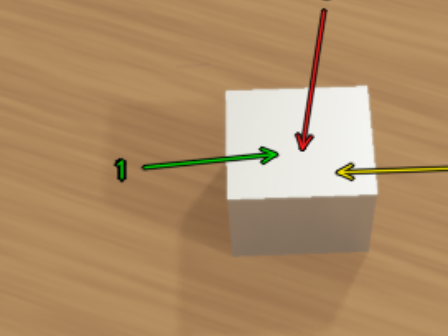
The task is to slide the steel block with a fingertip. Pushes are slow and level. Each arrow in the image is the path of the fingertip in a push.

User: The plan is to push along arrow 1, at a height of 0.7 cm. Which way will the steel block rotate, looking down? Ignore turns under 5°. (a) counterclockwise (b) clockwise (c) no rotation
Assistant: b
